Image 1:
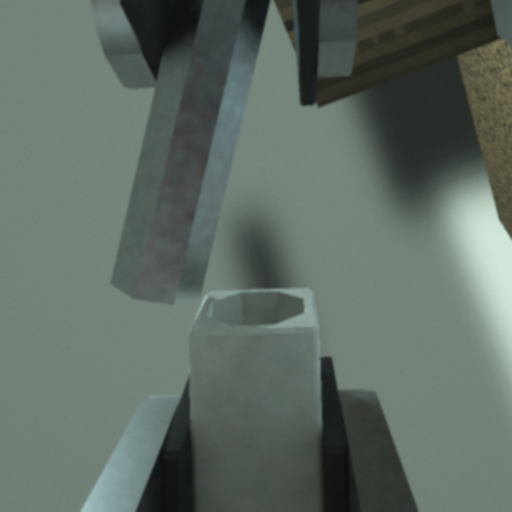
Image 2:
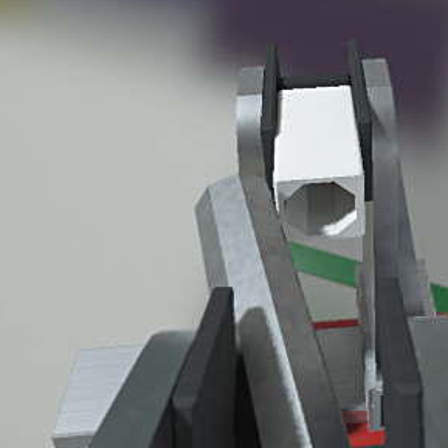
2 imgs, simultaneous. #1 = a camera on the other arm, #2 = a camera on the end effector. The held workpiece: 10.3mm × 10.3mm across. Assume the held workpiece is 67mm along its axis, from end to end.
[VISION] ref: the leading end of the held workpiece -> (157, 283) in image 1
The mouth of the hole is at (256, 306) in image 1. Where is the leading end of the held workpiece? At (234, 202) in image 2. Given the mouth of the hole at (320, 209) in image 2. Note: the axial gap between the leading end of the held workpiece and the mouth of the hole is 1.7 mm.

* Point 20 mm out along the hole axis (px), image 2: (326, 338)
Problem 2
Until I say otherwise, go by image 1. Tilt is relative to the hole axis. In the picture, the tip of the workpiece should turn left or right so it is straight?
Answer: right
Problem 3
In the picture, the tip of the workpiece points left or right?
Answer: left
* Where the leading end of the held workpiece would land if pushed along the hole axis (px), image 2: (235, 193)
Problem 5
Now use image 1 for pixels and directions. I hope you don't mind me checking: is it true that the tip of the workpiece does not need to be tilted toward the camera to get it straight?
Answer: No
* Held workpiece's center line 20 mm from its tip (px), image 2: (266, 333)
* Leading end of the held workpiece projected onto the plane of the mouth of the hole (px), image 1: (157, 297)
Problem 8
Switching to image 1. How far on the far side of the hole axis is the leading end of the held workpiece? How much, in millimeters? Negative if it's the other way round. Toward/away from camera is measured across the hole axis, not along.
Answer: 6.2
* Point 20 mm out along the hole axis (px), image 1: (251, 126)
